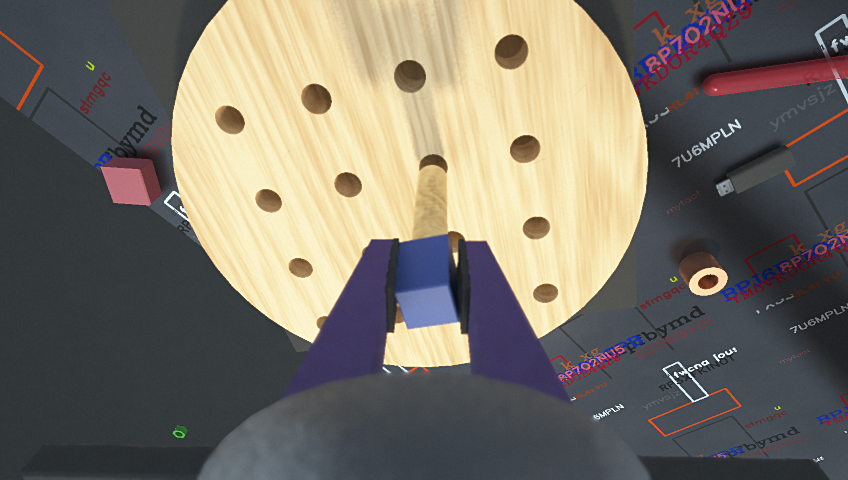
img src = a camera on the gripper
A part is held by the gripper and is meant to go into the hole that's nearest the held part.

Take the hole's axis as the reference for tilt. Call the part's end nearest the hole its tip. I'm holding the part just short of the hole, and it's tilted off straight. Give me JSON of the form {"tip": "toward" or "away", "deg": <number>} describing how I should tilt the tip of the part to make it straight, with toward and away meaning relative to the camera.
{"tip": "away", "deg": 3}

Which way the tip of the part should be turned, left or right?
It should be turned to the right.

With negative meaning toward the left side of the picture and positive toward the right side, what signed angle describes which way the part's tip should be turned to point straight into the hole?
+2°
